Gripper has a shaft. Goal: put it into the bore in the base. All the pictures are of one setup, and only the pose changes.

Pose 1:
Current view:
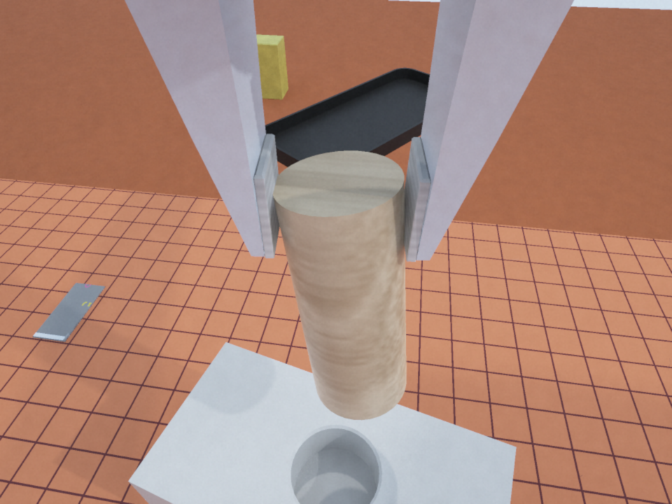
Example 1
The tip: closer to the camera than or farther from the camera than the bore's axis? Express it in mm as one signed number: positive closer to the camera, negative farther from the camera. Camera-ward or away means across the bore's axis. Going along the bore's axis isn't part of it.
-15
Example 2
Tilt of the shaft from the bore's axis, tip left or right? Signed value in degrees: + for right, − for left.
6
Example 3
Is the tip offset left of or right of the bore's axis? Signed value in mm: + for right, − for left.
8
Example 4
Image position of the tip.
(360, 378)
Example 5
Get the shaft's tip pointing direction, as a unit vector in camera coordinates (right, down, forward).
[0.10, 0.78, 0.61]

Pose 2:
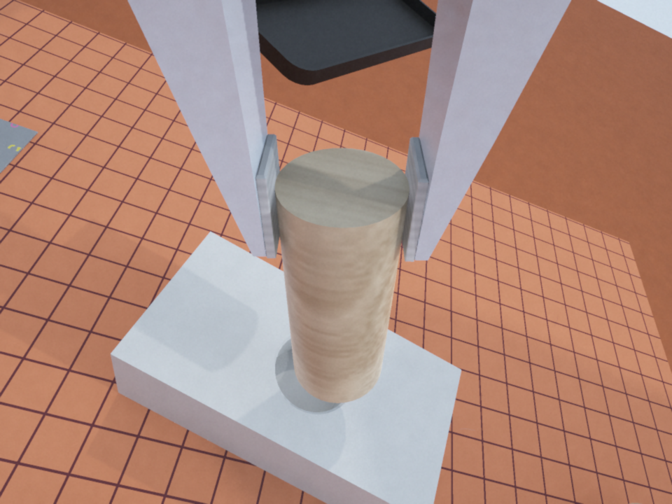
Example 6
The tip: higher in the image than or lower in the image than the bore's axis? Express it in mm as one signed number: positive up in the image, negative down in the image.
-6
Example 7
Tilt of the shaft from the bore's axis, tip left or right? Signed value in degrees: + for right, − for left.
18
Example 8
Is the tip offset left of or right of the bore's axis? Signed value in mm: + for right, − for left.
0
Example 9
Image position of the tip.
(337, 361)
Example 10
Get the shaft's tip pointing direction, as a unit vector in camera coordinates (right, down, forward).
[-0.01, 0.71, 0.70]
